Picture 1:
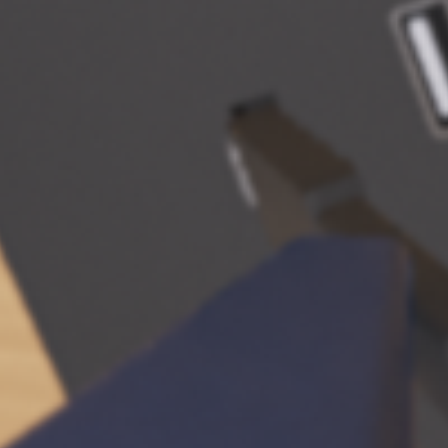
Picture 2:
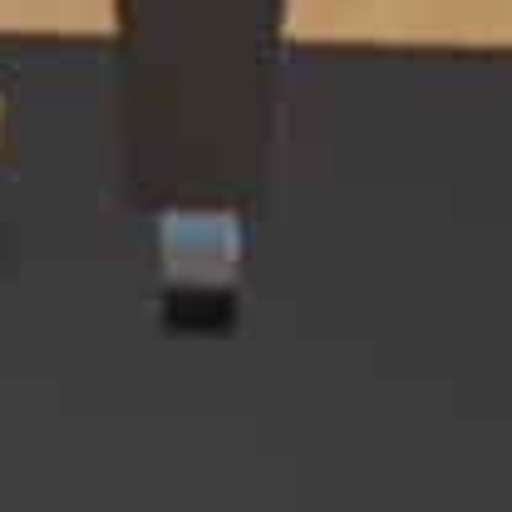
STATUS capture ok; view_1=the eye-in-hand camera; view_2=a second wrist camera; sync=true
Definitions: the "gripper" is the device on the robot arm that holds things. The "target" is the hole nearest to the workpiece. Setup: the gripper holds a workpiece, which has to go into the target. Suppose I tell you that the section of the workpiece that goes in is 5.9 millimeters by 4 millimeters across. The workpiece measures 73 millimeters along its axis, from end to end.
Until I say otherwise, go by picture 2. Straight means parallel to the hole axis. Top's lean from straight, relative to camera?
16.0° away from the camera.
